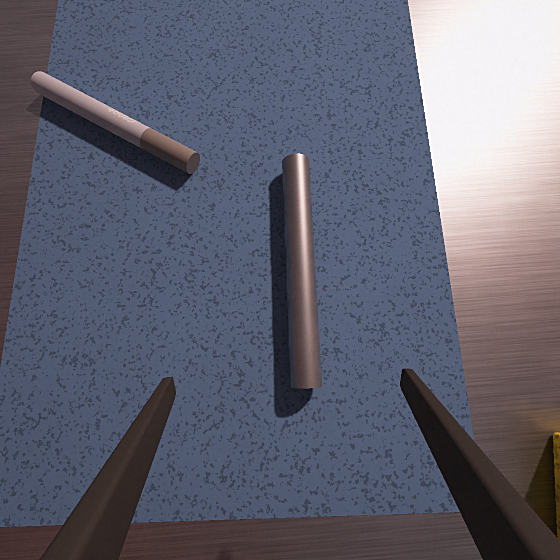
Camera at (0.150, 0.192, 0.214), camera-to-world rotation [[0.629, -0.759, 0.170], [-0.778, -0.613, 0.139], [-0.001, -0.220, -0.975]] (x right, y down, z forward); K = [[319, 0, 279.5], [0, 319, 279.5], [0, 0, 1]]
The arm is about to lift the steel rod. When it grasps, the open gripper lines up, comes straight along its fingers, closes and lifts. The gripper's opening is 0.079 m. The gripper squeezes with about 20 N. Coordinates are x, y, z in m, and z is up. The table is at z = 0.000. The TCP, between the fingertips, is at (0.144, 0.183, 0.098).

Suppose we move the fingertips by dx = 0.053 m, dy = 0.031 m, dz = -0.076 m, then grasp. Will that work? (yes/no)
no

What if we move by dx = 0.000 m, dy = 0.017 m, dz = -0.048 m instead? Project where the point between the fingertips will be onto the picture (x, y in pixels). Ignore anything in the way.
(259, 350)

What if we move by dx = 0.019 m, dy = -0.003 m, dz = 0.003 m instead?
(327, 343)
